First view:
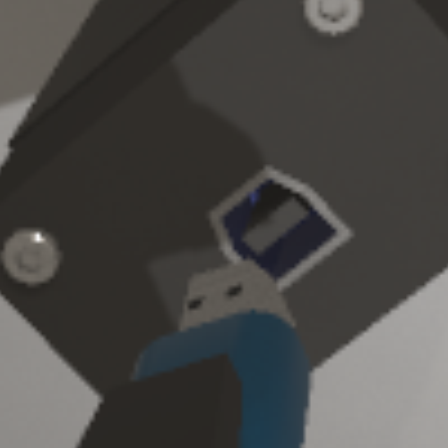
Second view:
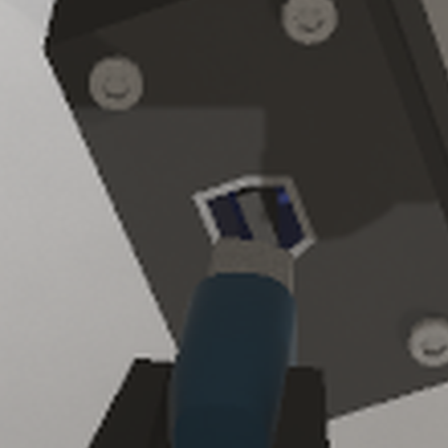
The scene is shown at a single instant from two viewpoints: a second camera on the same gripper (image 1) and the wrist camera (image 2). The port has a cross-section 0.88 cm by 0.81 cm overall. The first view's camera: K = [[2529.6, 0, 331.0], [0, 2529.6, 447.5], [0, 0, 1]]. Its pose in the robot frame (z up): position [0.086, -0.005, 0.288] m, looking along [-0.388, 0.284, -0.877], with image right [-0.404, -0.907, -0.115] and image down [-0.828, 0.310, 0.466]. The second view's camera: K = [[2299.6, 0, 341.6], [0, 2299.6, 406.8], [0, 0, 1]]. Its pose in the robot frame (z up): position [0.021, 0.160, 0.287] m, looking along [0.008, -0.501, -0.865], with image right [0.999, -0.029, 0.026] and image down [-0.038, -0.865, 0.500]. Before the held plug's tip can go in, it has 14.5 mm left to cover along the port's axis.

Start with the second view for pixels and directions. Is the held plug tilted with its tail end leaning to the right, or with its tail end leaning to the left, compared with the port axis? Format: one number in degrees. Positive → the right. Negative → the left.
-4.7

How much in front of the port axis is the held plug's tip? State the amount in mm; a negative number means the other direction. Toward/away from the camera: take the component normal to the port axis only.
1

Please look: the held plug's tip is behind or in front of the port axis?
in front

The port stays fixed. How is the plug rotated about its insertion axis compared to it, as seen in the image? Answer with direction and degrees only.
clockwise 20.9 degrees

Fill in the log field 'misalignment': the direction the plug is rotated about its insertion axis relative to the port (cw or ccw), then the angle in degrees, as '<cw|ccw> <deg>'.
cw 20.9
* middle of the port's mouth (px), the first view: (274, 229)
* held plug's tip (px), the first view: (237, 301)
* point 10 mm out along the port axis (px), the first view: (258, 273)
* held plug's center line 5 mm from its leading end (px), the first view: (231, 329)
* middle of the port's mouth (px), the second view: (257, 224)
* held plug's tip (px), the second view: (254, 275)
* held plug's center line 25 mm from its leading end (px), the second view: (229, 413)
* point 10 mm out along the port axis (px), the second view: (257, 268)
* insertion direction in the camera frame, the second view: [-0.03, -0.50, 0.87]
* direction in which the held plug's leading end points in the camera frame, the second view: [0.06, -0.53, 0.85]
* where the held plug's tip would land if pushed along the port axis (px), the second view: (255, 211)
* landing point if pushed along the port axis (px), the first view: (260, 236)

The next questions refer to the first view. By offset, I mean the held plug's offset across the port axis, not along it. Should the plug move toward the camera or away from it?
toward

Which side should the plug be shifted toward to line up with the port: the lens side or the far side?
the lens side
